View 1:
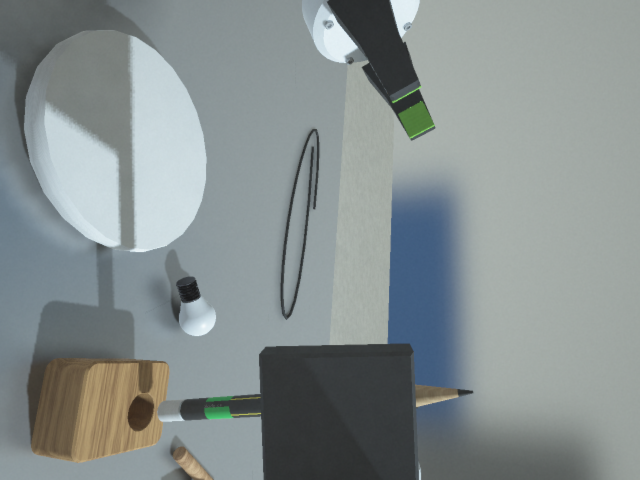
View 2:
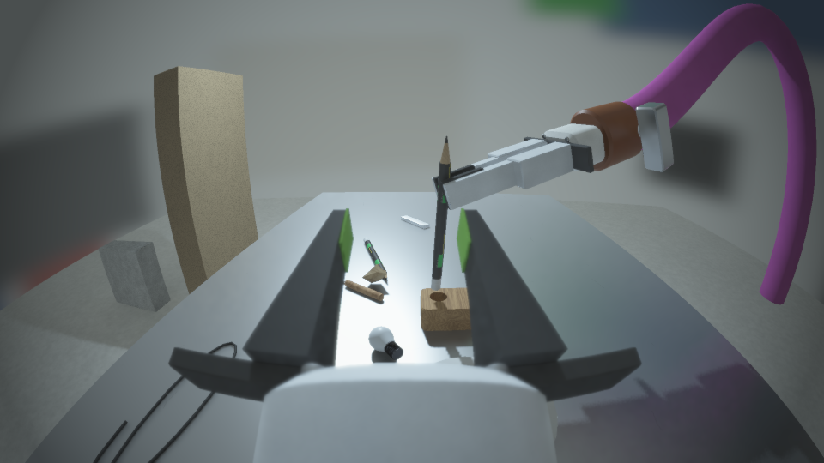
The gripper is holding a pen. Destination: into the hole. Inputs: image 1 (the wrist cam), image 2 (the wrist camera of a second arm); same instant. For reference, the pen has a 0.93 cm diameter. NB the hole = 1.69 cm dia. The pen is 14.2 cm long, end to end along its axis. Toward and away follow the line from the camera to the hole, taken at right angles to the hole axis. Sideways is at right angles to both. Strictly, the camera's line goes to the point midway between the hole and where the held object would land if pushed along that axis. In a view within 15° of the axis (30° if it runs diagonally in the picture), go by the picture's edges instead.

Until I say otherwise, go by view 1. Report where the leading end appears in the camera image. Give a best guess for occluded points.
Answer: [162, 411]

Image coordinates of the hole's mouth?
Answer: [141, 411]

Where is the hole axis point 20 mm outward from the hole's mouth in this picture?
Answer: [175, 415]

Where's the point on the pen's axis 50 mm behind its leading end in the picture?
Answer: [253, 405]

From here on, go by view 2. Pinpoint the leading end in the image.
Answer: [435, 288]

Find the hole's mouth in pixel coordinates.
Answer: [438, 296]

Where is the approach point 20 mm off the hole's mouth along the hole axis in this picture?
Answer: [439, 278]

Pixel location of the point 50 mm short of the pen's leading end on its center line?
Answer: [439, 242]

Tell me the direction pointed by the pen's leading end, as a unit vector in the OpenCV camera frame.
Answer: [-0.02, 0.88, 0.48]

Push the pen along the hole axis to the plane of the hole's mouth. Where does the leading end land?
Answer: [435, 296]

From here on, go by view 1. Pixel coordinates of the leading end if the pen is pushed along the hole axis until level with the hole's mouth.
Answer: [146, 409]

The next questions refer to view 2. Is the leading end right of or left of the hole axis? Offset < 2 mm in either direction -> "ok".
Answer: left

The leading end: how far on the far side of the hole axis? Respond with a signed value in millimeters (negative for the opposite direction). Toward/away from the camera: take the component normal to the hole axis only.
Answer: -1.0

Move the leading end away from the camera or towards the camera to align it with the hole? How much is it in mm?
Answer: away, 1.0 mm

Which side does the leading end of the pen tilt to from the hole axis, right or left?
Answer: left

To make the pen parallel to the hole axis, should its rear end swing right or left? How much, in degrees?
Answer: left, 3 deg

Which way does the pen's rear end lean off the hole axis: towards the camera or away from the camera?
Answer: towards

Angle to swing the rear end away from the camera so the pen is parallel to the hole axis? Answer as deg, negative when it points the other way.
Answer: 8
